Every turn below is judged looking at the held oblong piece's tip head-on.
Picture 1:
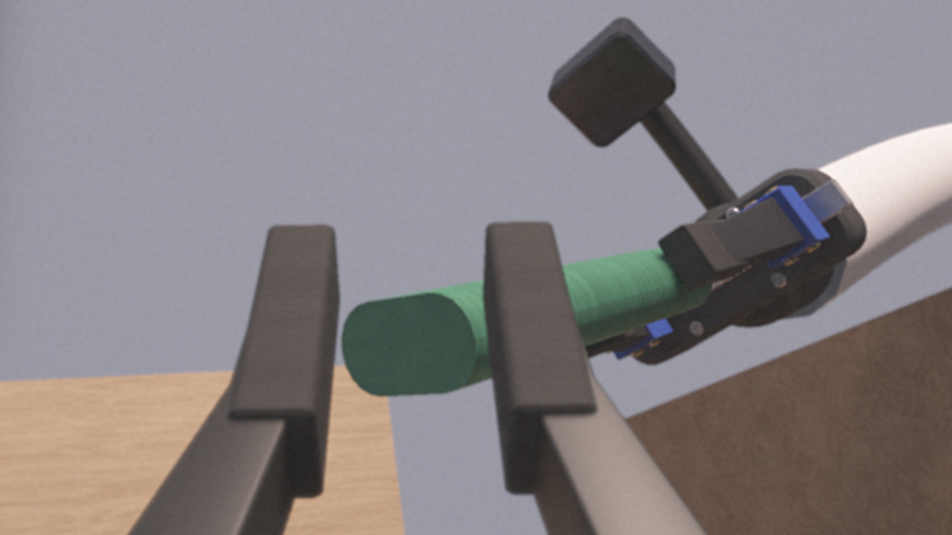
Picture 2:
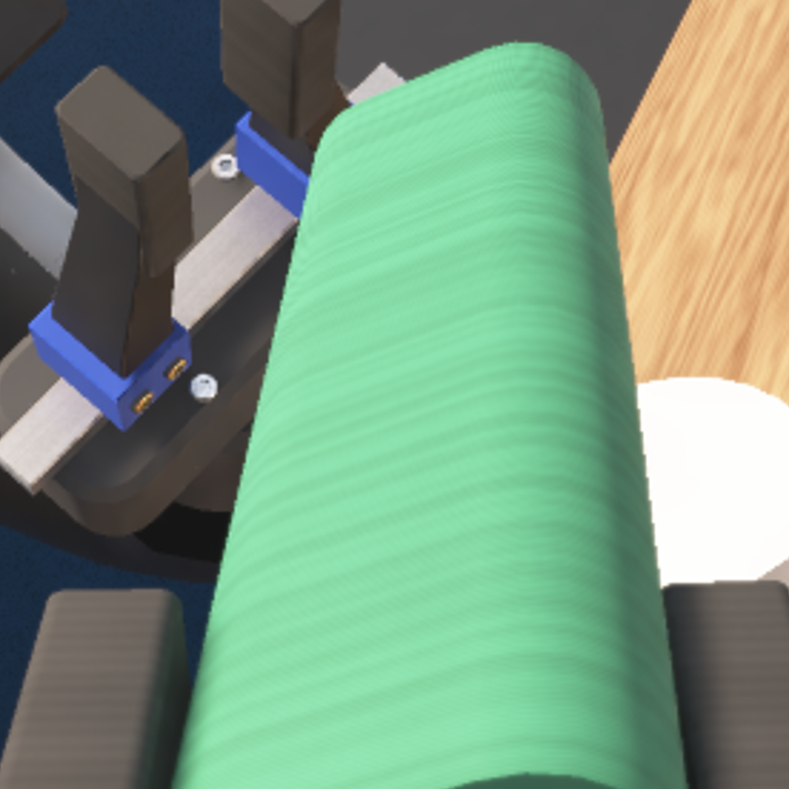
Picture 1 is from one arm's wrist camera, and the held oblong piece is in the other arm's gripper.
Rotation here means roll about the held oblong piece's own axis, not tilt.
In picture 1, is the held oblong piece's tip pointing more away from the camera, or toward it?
Toward

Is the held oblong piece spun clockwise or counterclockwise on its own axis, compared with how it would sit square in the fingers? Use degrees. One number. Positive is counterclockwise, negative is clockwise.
-23

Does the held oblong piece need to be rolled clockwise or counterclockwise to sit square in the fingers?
Counterclockwise
